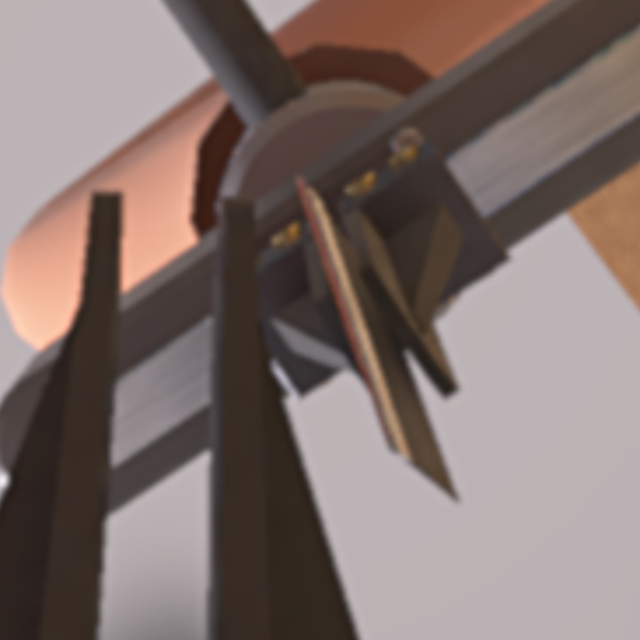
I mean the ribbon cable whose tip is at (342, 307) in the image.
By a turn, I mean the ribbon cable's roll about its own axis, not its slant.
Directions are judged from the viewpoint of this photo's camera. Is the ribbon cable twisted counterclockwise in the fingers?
No
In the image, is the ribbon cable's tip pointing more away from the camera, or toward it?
Toward
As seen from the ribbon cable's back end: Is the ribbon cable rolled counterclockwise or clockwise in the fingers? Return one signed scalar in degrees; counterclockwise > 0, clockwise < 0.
13
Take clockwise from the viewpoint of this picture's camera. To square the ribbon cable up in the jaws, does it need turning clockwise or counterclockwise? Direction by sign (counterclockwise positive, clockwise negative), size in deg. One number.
13
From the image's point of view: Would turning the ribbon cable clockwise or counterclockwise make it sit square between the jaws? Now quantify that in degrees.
Counterclockwise, 13°
